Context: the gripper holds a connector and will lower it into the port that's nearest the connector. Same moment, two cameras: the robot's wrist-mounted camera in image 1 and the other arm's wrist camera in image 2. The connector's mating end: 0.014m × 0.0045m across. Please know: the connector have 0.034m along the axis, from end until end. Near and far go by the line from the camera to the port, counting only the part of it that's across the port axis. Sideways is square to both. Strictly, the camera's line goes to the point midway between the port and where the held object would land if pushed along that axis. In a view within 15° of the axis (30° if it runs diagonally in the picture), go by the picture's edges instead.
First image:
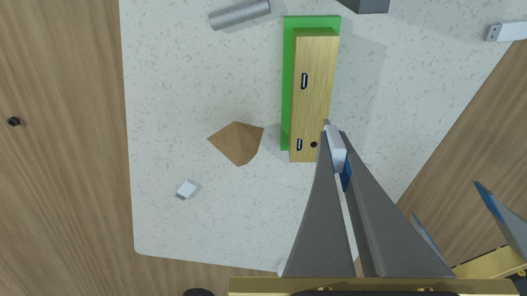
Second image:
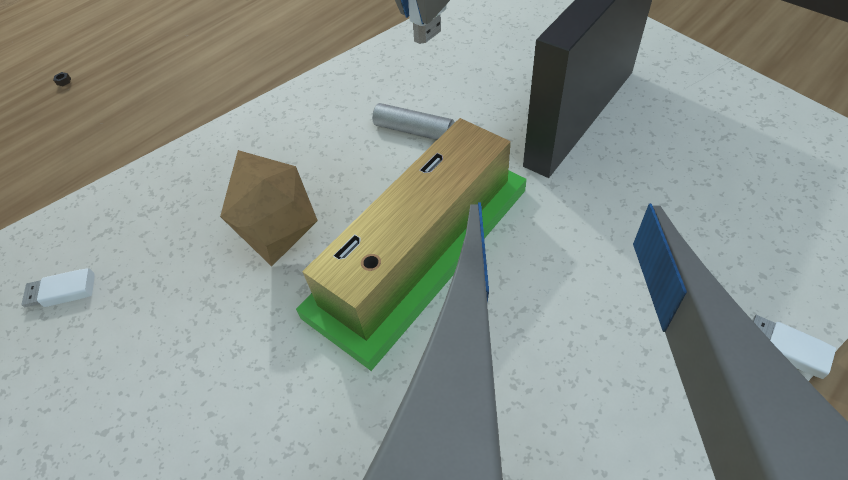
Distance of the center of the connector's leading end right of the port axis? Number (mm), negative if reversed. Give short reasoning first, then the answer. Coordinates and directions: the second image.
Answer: Tip at (429, 35), port at (432, 163)
Gap along the axis ≈ 77.1 mm
Pushed straight in, it lands at (438, 167)
Its miss has a component of 5.6 px right
Scale that way ≈ 1.94 px/mm
Offset = 5.6 / 1.94 = 2.9 mm
Answer: +2.9

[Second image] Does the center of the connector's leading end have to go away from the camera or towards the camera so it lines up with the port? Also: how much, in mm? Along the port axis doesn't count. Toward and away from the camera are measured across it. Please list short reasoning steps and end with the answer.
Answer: The second image: tip at (429, 35), port at (432, 163)
The first image: tip at (325, 128), port at (304, 81)
Let g be the gap along the axis, d the offset away from the second image's camera, and s the offset to the right in the second image
s ≈ 2.9 mm
In the second image it looks 51.3 mm out along the axis: 0.69 g + 0.72 d - 0.01 s = 51.3
In the first image it looks 31.7 mm out along the axis: 0.39 g - 0.87 d - 0.31 s = 31.7
Solving: g = 77.3 mm, d = -2.8 mm
Answer: Away, 2.8 mm
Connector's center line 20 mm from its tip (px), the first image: (332, 146)
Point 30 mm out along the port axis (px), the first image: (309, 96)
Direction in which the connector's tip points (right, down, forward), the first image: [0.00, -0.55, 0.84]
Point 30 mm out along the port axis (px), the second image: (429, 119)
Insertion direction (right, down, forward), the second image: [0.07, 0.59, 0.81]
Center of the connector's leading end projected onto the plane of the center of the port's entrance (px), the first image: (309, 81)
